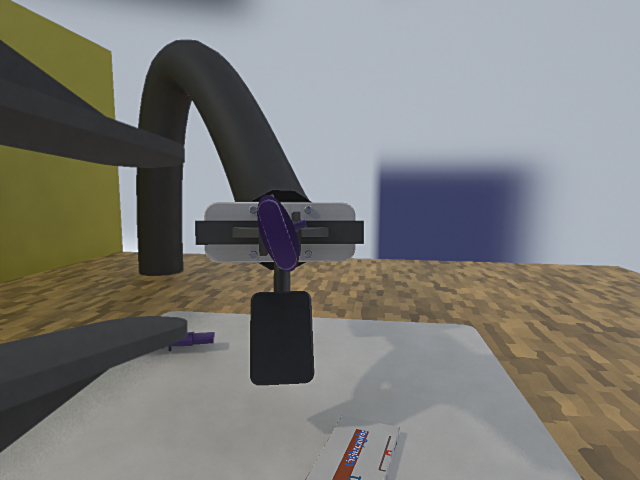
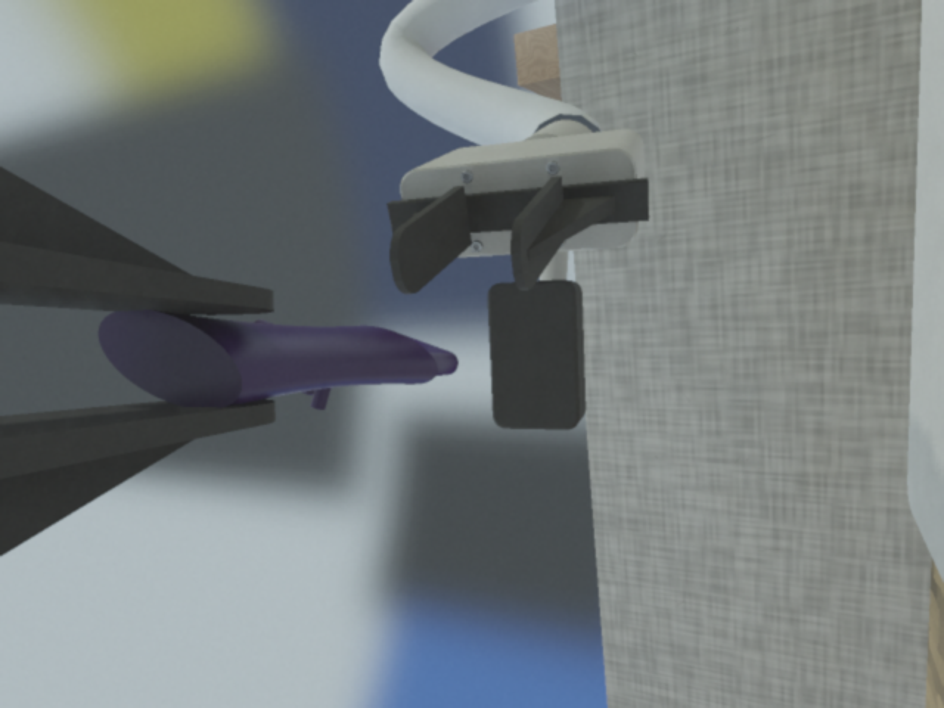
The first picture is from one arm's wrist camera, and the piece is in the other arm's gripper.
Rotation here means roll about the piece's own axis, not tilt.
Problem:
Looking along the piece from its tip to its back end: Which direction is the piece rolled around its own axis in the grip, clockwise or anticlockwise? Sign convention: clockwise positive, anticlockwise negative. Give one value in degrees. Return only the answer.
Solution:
-19.2
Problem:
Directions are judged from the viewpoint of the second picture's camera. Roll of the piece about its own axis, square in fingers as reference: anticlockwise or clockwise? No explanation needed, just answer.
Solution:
clockwise
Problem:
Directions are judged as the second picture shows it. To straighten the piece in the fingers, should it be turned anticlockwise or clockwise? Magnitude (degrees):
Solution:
19.2° anticlockwise
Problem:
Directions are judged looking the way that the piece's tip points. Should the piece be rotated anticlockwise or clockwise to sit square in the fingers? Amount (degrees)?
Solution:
19.2° anticlockwise
